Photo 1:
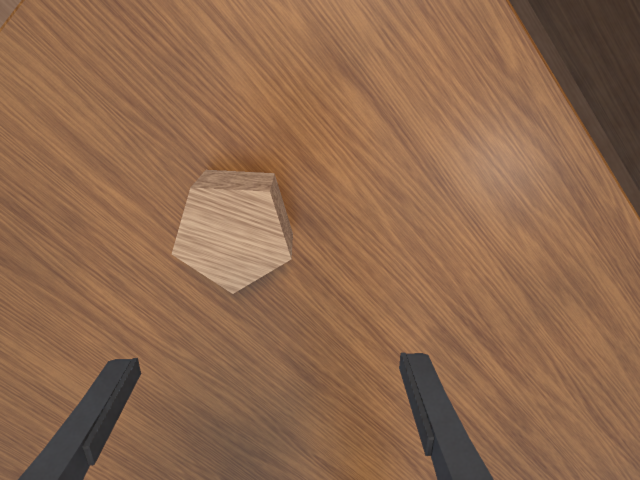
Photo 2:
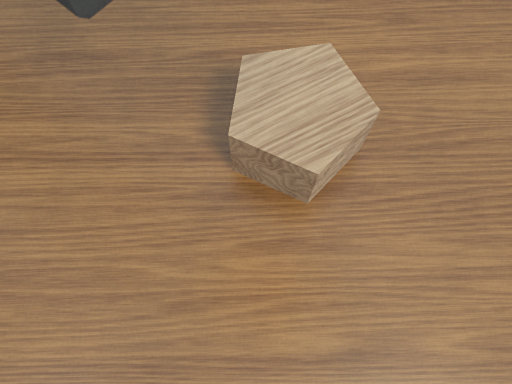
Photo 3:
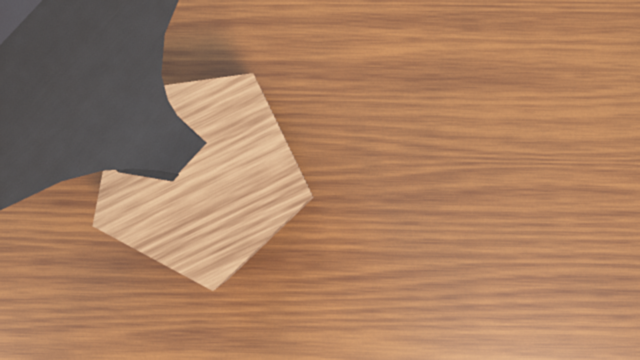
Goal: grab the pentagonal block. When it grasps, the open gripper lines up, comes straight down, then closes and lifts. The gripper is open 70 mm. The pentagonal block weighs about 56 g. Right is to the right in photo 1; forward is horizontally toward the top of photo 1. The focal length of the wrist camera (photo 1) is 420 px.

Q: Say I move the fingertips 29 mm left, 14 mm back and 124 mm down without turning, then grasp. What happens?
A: It's held firmly, and lifts cleanly.

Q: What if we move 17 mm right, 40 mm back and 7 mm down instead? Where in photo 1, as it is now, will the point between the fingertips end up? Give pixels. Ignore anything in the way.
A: [331, 443]

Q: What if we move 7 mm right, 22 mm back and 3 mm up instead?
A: [298, 428]
